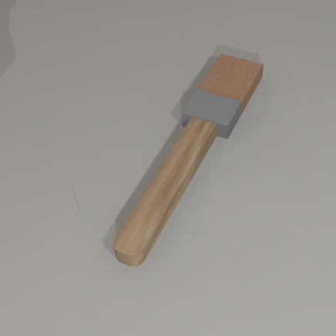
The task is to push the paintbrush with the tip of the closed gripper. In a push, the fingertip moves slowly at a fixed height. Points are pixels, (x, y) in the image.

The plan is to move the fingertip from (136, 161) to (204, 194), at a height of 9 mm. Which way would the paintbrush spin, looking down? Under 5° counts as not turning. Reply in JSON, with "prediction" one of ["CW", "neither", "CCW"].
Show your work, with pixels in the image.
In the image, it goes mostly right.
The center of mass is at (200, 133).
The push's line passes below the center of mass.
Pushing right, below the center of mass, turns it counterclockwise.
Answer: {"prediction": "CCW"}
